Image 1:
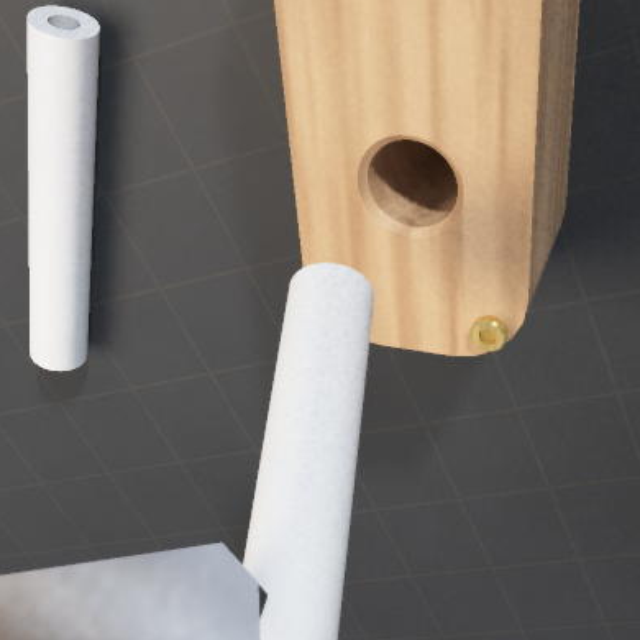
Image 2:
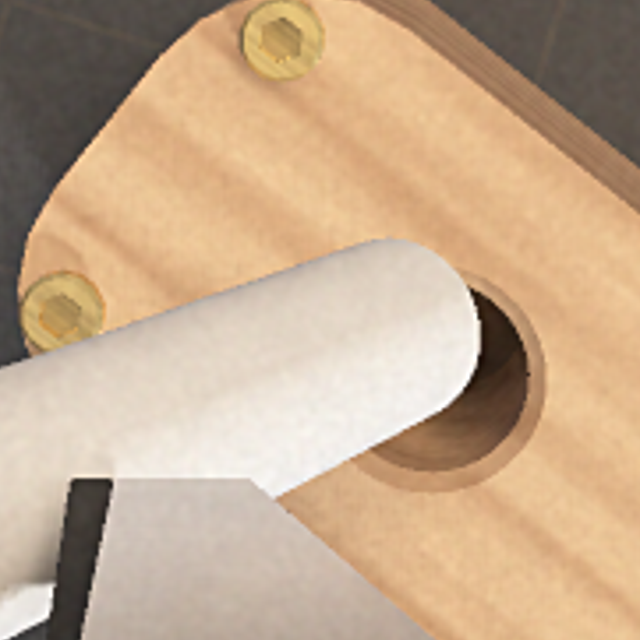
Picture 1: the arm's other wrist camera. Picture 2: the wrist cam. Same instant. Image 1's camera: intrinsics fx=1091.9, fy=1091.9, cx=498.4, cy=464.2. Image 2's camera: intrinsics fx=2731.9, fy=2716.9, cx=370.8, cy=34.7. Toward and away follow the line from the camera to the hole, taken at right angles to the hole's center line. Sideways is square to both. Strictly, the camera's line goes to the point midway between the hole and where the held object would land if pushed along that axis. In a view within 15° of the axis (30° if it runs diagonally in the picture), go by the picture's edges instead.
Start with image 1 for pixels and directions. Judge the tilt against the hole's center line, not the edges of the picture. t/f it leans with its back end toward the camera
false

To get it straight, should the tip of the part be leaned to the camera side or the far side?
Lean it 7° to the far side.

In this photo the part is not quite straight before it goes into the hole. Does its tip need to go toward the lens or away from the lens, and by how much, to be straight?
Away from the lens, 7°

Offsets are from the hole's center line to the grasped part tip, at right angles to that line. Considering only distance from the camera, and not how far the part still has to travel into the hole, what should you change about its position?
Move it closer to the camera

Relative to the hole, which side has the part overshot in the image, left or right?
Left

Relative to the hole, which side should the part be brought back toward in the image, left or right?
Right

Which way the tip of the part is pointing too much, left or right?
It points too much to the left.
